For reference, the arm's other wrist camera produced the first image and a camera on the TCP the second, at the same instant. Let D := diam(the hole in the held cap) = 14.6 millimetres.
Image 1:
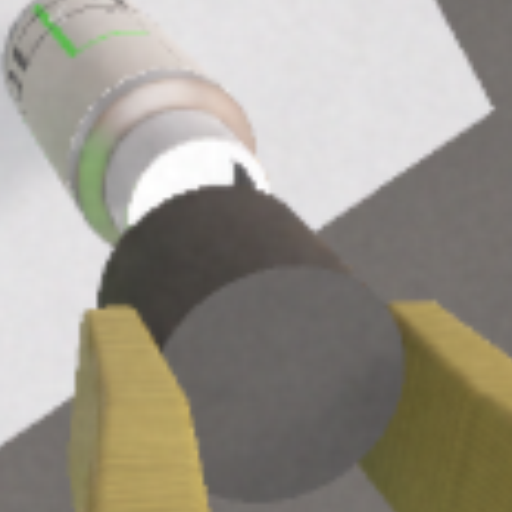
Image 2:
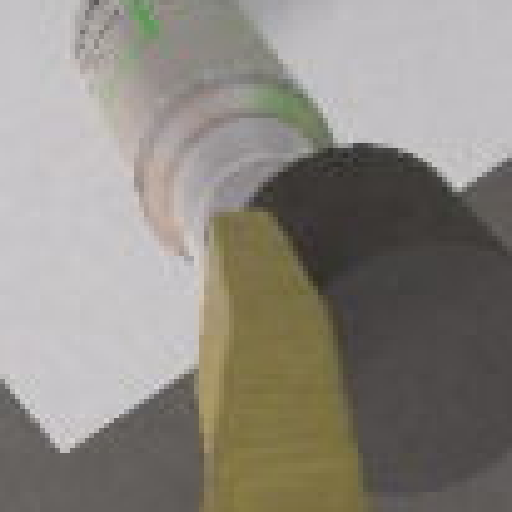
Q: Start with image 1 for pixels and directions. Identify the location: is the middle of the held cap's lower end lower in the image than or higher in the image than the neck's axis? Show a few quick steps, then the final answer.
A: Leading end at [206, 292], neck at [199, 211]
Gap along the axis ≈ 15.2 mm
Pushed straight on, it lands at [168, 239]
Its miss has a component of 28.5 px toward the bottom of the picture
Scale that way ≈ 10.58 px/mm
Offset = 28.5 / 10.58 = 2.7 mm
Final answer: Lower

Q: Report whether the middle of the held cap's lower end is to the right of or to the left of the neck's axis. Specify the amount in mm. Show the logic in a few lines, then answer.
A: Leading end at [206, 292], neck at [199, 211]
Gap along the axis ≈ 15.2 mm
Pushed straight on, it lands at [168, 239]
Its miss has a component of 26.1 px to the left
Scale that way ≈ 10.58 px/mm
Offset = 26.1 / 10.58 = 2.5 mm
Final answer: Left, 2.5 mm
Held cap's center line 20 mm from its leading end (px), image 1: [268, 377]
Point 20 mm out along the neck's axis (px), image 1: [254, 280]
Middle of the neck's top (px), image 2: [269, 228]
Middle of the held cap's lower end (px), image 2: [343, 260]
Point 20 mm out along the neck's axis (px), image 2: [321, 315]
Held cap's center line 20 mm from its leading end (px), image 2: [410, 360]
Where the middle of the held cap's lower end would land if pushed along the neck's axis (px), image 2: [302, 198]

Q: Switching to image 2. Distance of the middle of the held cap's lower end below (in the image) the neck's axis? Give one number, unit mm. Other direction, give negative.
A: -2.7

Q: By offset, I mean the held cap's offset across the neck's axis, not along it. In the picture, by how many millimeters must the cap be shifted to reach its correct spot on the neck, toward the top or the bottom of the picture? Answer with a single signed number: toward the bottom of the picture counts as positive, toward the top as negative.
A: +2.7 mm

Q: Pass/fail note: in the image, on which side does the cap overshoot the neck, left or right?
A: Right

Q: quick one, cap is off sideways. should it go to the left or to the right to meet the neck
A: to the left

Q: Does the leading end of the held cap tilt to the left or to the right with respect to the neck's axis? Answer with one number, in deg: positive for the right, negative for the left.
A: 0
